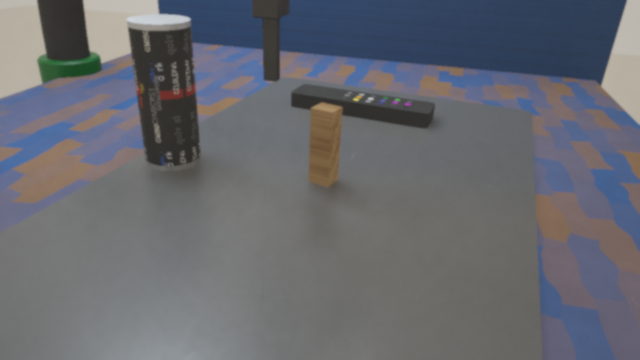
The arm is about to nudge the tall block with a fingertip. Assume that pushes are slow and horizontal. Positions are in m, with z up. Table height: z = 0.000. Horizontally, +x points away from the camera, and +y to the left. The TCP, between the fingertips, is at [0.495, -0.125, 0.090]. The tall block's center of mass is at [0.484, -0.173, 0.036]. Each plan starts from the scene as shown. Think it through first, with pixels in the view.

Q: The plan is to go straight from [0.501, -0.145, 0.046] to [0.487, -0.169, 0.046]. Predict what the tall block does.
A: Center of mass: [324, 145]
Path: [294, 126] to [320, 133]
The push is 0.046 m up, and the edge of the base is 0.010 m past the center of mass.
Tipping takes table friction over about 0.2, and most tables have more.
Answer: It starts to tip over.

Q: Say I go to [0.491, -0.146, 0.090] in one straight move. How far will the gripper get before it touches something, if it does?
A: Path of the gripper's tip: [271, 80] to [295, 82]
Height above the table: 0.090 m to 0.090 m
Nothing is in the way.
Answer: All the way
